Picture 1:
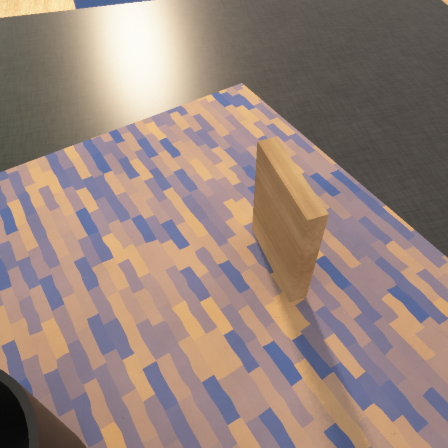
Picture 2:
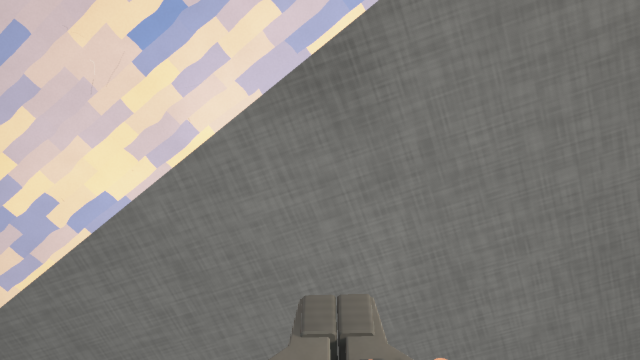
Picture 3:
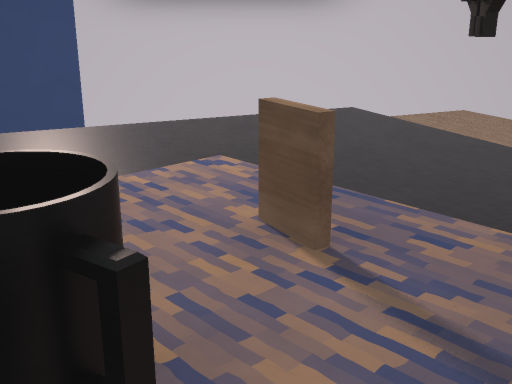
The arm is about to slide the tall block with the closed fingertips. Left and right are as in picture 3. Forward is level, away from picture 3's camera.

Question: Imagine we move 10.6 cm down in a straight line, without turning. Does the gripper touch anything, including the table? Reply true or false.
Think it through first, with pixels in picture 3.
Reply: Path of the gripper's tip: (481, 36) to (465, 175)
Height above the table: 12.9 cm to 2.3 cm
Nothing is in the way.
Answer: false
